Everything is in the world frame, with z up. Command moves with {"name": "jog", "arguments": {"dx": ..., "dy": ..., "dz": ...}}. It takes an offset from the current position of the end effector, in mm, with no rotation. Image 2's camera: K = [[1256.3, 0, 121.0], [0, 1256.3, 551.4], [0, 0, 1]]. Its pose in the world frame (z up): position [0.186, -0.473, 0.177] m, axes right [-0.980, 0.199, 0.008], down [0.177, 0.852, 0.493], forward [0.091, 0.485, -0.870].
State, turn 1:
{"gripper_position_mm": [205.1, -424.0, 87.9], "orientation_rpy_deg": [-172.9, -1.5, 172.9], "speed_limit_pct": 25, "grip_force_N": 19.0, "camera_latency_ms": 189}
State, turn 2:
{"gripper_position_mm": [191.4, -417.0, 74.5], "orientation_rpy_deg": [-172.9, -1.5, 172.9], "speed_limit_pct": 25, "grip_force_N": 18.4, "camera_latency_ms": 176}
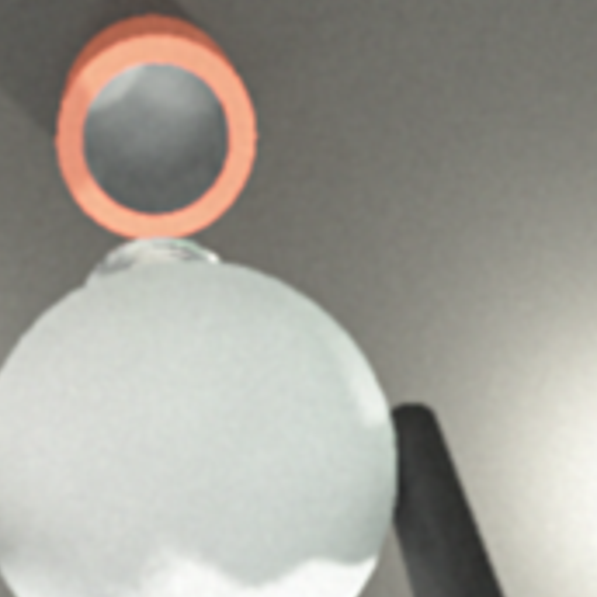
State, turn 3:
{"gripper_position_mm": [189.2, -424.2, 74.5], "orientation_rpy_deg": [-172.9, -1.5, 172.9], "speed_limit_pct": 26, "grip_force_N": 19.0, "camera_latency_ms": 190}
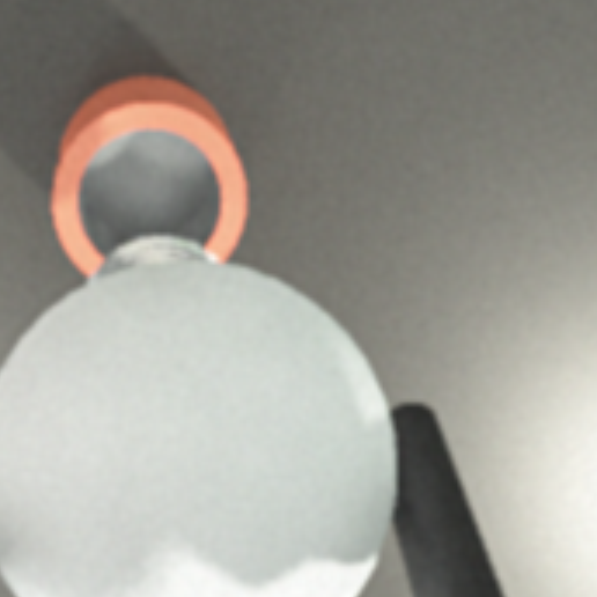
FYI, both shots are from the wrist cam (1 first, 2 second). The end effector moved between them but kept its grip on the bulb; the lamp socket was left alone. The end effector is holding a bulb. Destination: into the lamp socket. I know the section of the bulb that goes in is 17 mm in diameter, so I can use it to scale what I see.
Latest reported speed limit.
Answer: 26%
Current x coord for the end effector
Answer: 189.2 mm
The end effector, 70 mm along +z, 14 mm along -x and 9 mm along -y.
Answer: {"name": "jog", "arguments": {"dx": -14.0, "dy": -9.0, "dz": 70.0}}
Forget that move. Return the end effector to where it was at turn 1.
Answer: {"name": "jog", "arguments": {"dx": 15.9, "dy": 0.2, "dz": 13.4}}
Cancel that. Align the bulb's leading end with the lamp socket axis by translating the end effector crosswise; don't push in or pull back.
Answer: {"name": "jog", "arguments": {"dx": -0.8, "dy": -5.3, "dz": 0.0}}
